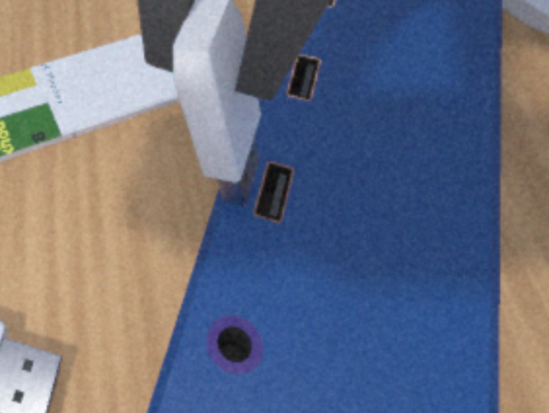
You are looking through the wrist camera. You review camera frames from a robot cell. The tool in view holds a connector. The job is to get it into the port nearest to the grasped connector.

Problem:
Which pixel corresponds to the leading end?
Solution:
[241, 180]

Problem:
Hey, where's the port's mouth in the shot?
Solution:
[274, 191]

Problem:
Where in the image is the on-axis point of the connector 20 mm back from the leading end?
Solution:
[226, 118]

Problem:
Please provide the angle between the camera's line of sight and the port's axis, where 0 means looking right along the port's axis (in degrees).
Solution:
29°

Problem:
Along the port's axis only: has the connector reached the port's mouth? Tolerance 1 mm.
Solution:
yes

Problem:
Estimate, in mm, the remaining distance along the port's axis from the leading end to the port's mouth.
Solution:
0.6 mm

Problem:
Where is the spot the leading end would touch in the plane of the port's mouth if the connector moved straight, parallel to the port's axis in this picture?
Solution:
[241, 181]

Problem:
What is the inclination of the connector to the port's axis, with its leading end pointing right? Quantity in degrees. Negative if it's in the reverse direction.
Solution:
11

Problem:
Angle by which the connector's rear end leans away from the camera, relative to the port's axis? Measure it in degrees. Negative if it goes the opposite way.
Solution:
2

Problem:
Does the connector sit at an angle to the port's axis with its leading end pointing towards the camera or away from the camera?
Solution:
towards
